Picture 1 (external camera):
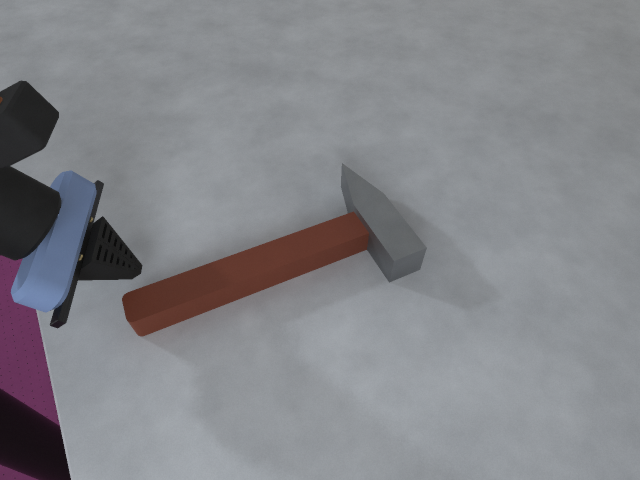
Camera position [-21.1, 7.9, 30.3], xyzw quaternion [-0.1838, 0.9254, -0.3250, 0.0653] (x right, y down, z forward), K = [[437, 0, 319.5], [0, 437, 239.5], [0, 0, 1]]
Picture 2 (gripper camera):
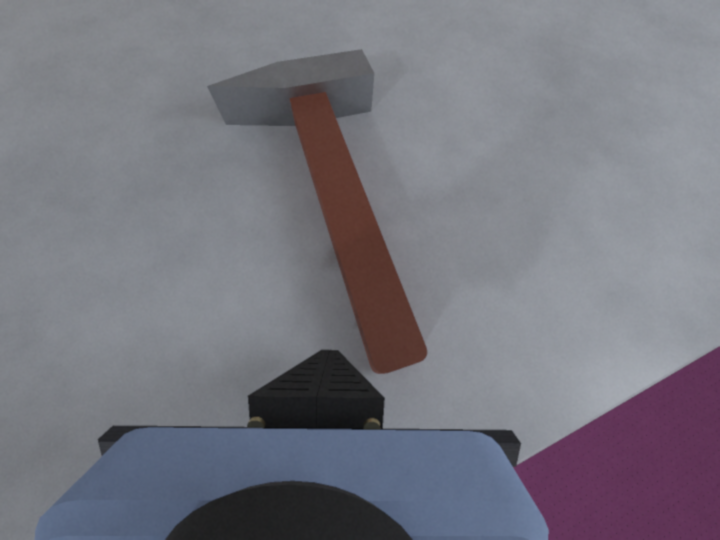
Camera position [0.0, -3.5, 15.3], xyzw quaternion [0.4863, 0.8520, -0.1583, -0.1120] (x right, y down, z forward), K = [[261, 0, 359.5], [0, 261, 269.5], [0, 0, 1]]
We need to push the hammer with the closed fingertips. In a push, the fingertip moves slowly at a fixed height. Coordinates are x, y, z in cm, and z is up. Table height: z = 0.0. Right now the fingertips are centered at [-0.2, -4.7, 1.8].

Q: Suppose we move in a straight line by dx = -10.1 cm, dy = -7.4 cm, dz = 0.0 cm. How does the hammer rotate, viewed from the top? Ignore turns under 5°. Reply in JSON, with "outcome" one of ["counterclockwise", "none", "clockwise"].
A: {"outcome": "counterclockwise"}
